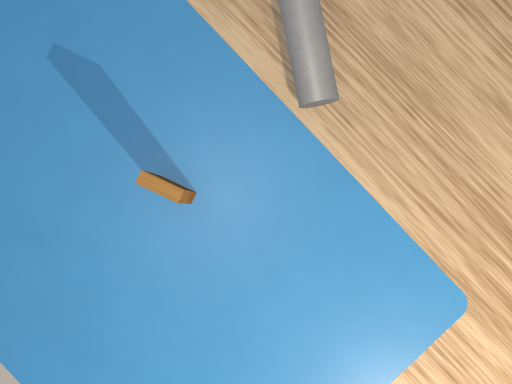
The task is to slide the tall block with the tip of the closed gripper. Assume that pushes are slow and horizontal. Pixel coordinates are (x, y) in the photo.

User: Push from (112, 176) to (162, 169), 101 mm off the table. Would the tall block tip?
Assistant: Yes.
